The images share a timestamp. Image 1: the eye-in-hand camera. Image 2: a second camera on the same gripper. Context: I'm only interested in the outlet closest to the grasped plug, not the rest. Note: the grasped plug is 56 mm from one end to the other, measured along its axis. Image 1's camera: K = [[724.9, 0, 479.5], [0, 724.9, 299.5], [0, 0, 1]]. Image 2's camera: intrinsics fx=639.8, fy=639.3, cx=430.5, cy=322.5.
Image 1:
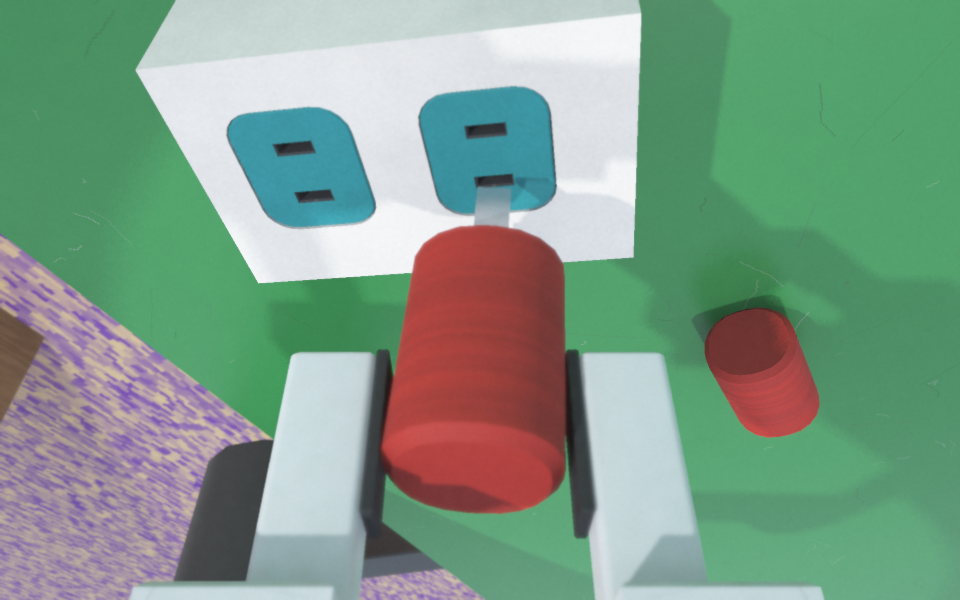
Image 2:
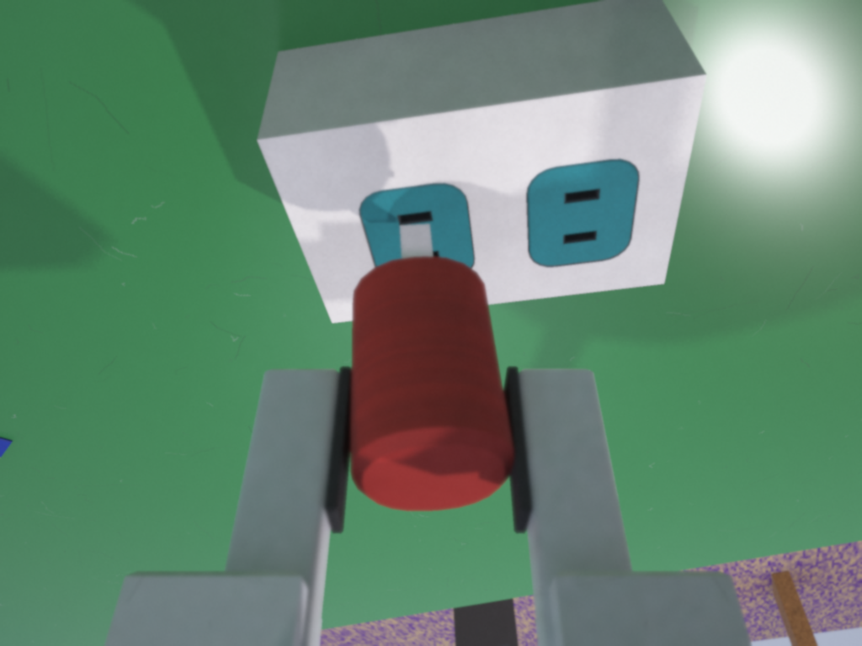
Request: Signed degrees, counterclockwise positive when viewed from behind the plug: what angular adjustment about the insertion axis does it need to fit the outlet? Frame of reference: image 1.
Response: +8
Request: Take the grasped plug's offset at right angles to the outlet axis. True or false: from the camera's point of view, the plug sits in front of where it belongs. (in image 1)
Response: False
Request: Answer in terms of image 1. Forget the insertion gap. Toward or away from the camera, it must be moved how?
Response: Toward the camera
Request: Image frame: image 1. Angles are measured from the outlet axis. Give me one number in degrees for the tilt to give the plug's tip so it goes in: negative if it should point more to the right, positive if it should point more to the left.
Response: +2°
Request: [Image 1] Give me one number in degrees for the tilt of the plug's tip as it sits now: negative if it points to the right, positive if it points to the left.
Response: -2°
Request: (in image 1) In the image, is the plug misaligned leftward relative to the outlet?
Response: No
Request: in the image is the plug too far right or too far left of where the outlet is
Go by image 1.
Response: too far right
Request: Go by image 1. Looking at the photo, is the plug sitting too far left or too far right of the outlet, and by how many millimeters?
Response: Too far right, 1.1 mm
